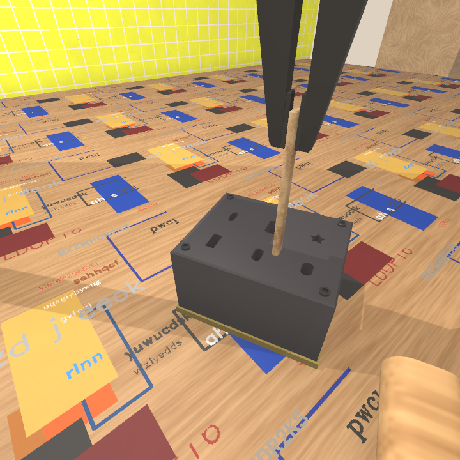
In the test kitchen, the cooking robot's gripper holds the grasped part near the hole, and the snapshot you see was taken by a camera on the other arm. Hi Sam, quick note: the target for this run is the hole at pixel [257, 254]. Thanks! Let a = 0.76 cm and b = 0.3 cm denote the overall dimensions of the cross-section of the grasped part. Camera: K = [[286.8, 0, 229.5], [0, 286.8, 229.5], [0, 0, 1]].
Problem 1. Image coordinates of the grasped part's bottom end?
[276, 251]
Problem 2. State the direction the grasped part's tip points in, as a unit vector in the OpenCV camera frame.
[-0.02, 0.83, 0.55]
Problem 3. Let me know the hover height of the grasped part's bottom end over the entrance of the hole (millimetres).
7 mm
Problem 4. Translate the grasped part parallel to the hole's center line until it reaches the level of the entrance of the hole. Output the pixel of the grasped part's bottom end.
[275, 263]
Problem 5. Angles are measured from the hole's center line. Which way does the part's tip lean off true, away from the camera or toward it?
Toward
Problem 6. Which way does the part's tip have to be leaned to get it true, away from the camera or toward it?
Away
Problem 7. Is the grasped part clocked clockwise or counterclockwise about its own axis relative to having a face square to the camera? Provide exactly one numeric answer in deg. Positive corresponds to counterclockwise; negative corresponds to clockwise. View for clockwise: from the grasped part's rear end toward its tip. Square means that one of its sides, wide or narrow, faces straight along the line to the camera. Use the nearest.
-12
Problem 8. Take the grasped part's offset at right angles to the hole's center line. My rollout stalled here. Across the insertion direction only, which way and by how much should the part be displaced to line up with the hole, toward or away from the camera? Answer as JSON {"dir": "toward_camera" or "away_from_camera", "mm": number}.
{"dir": "away_from_camera", "mm": 5}
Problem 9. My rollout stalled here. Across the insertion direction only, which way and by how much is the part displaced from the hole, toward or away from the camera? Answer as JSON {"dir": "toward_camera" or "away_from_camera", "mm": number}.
{"dir": "toward_camera", "mm": 5}
